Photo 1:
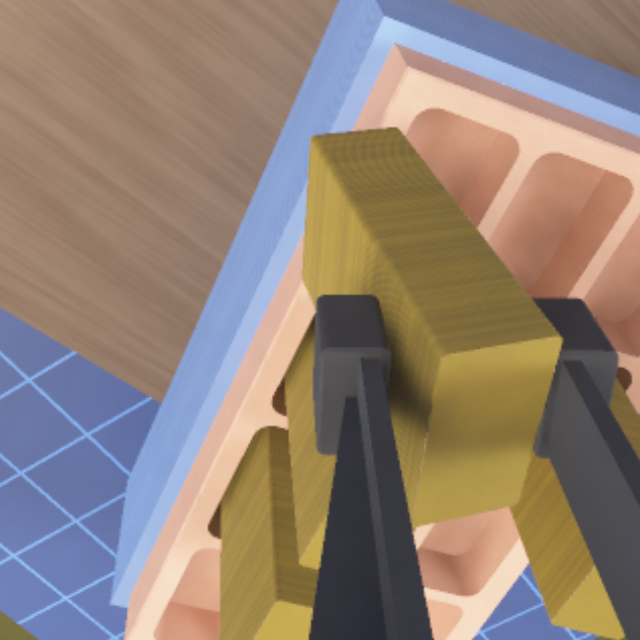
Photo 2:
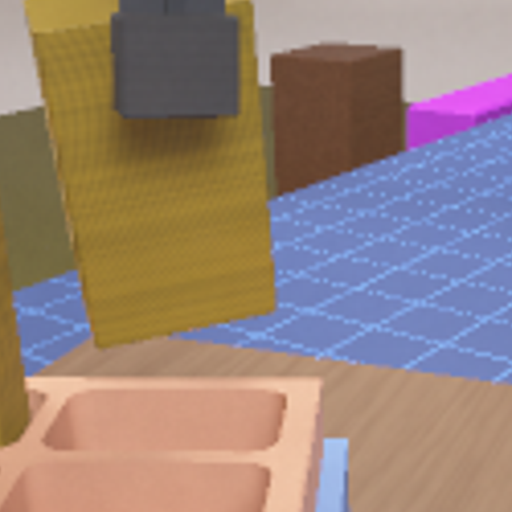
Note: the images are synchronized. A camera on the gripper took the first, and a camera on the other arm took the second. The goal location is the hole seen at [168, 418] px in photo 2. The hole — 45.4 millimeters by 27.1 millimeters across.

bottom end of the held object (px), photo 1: (348, 206)
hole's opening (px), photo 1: (431, 203)
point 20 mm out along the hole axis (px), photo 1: (450, 248)
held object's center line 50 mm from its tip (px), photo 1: (444, 371)
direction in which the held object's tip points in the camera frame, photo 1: [-0.25, -0.50, 0.83]
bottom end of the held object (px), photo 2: (179, 306)
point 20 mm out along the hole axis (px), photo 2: (159, 323)
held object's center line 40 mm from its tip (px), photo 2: (153, 127)
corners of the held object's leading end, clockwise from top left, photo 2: (82, 301), (254, 266), (278, 312), (96, 351)
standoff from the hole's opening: 14.6 mm
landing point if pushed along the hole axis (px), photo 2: (184, 371)
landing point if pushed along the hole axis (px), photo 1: (341, 175)
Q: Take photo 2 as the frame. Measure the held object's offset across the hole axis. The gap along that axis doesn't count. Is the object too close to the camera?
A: No.
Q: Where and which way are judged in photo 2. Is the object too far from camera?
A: Yes
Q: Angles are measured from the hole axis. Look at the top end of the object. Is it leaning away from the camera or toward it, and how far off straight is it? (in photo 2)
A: Toward the camera, 12 degrees
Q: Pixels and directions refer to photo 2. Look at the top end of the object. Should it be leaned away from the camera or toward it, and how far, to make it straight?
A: Away from the camera, 12 degrees
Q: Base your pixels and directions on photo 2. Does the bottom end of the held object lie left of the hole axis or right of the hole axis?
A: right
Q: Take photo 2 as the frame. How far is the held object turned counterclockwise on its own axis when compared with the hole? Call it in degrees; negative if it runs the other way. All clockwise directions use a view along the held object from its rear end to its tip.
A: 21
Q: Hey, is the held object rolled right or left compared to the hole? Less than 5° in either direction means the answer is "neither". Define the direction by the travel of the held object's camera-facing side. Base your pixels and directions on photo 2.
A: right
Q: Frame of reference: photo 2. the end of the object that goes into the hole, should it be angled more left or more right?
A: left
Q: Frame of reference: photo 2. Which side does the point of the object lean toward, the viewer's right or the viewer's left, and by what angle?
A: The viewer's right, 3°
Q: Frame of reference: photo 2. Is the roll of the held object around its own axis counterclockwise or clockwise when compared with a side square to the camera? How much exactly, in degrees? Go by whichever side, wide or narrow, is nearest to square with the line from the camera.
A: counterclockwise, 8°
